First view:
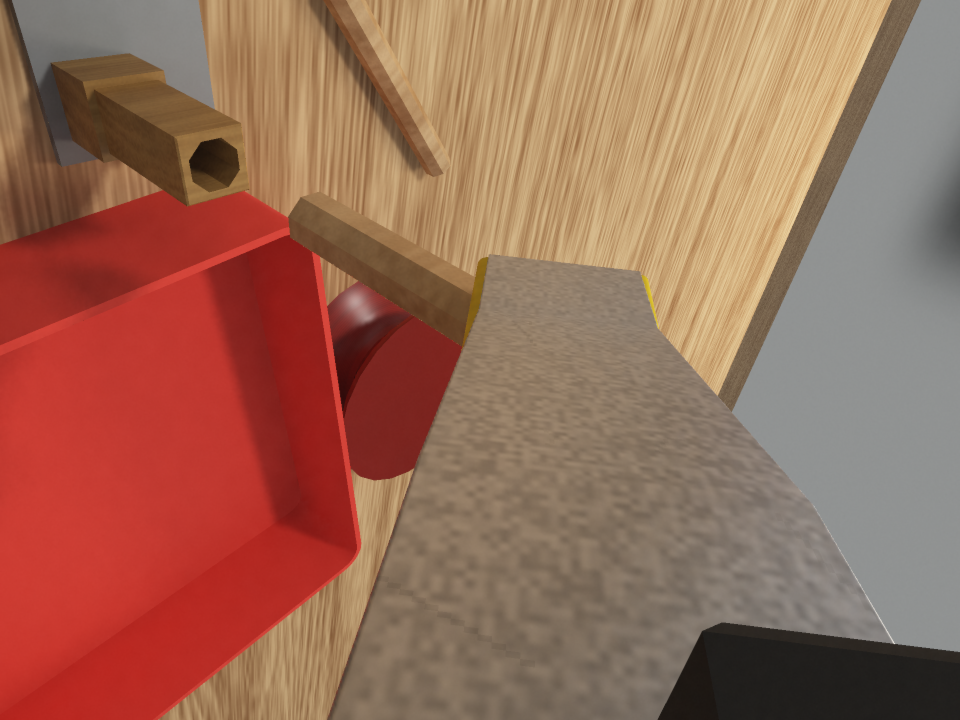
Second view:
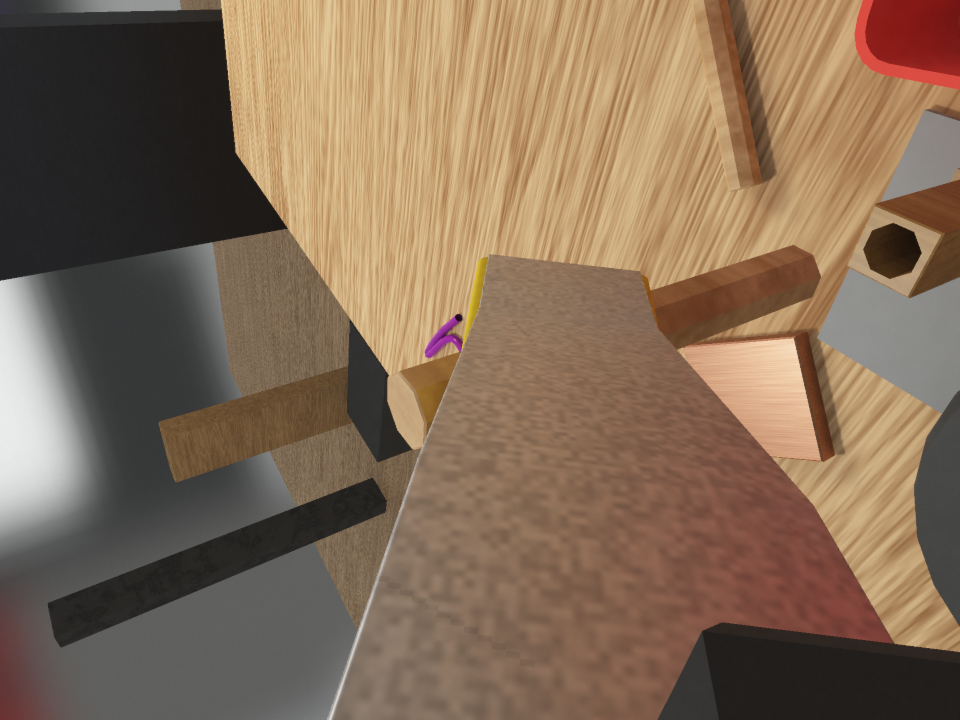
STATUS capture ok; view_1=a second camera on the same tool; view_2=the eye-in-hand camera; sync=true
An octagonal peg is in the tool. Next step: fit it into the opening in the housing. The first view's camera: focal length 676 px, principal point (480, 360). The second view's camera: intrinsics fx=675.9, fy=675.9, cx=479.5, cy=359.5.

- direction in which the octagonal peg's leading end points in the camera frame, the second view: [0.83, -0.28, 0.48]
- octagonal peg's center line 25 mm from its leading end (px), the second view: (711, 303)
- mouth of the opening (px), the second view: (891, 251)
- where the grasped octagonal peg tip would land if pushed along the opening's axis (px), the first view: (224, 167)
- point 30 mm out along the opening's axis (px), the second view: (811, 279)
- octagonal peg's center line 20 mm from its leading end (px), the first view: (374, 256)
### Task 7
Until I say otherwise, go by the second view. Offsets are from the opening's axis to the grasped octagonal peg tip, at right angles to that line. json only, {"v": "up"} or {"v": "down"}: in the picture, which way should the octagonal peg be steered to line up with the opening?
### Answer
{"v": "down"}
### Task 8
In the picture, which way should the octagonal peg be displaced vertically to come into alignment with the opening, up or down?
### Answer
Down
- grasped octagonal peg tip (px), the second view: (794, 273)
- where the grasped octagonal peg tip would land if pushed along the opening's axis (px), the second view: (884, 243)
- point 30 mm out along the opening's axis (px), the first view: (292, 211)
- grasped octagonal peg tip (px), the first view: (311, 219)
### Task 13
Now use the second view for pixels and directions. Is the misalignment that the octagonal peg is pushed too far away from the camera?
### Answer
Yes
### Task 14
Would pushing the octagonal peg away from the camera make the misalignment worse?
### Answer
Yes
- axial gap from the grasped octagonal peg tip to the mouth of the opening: 3.33 cm
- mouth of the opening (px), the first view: (215, 165)
